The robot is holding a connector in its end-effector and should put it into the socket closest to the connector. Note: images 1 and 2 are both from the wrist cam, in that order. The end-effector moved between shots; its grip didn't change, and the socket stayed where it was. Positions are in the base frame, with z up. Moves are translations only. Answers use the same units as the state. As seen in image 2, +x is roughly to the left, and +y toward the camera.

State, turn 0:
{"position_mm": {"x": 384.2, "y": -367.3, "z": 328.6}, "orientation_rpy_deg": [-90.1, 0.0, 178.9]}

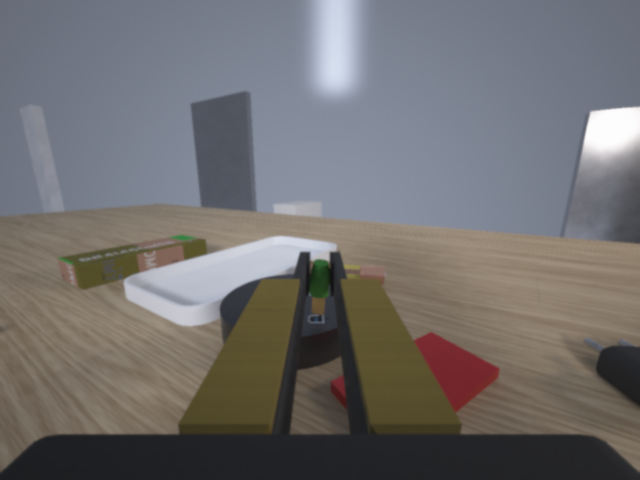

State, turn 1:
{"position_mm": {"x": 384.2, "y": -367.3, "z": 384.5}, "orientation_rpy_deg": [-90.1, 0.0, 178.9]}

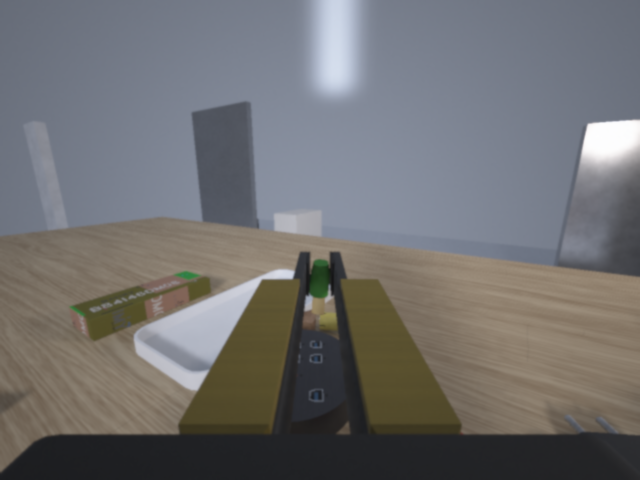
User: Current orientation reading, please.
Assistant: [-90.1, 0.0, 178.9]
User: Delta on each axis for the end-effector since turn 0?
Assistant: {"x": 0.0, "y": 0.0, "z": 55.9}
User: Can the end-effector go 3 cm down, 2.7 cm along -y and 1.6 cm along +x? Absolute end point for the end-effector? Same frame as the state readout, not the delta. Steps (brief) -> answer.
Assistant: Now at {"x": 384.2, "y": -367.3, "z": 384.5}
Move by {"x": 16.0, "y": -27.0, "z": -30.0}
x: 384.2 + 16.0 = 400.2
y: -367.3 - 27.0 = -394.3
z: 384.5 - 30.0 = 354.5
=> {"x": 400.2, "y": -394.3, "z": 354.5}
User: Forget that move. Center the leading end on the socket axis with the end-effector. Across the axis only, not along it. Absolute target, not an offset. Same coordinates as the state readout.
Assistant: {"x": 385.2, "y": -370.8, "z": 384.5}
